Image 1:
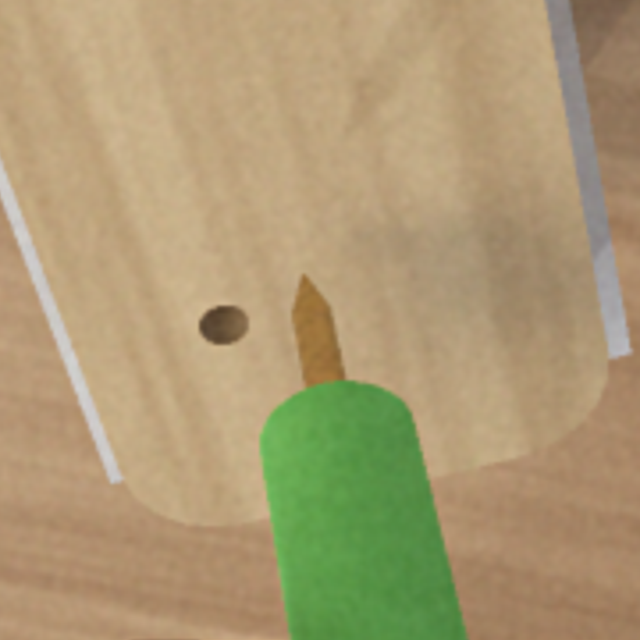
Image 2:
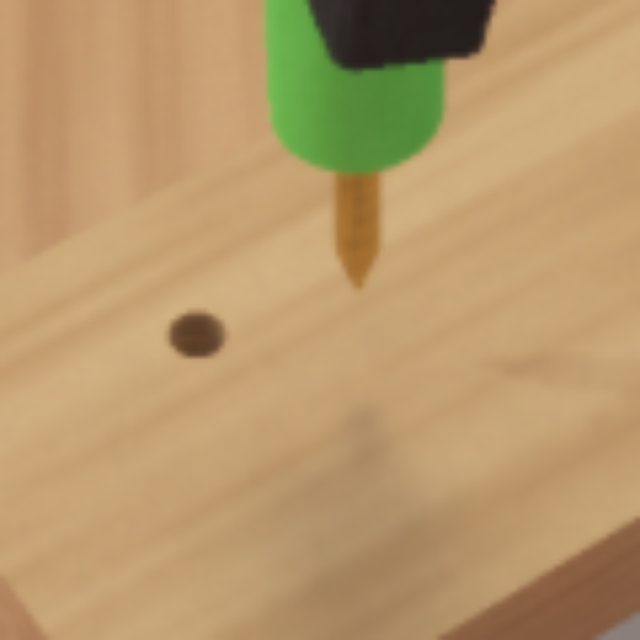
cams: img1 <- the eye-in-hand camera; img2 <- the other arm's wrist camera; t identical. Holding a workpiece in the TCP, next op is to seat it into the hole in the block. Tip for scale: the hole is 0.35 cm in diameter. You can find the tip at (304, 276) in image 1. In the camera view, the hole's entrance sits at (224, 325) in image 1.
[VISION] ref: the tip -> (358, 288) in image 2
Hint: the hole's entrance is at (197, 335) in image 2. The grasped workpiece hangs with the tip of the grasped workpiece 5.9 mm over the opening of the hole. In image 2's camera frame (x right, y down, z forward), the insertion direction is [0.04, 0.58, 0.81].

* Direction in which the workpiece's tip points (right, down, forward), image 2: [0.08, 0.57, 0.82]
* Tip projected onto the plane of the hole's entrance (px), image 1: (292, 224)
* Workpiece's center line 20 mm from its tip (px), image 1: (348, 494)
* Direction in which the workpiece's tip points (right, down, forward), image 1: [0.03, -0.67, 0.74]

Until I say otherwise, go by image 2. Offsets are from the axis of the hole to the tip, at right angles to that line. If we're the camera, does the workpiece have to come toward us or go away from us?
away from us
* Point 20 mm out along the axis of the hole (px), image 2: (195, 101)
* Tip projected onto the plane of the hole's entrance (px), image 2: (353, 353)
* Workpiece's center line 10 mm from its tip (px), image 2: (356, 173)

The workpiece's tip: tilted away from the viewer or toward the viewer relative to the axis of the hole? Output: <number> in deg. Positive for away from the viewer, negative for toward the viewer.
0.9

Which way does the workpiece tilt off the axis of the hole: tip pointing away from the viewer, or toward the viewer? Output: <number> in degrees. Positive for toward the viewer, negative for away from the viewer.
-0.9

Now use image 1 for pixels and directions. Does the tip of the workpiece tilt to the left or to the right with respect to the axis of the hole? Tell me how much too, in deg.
0.7° right
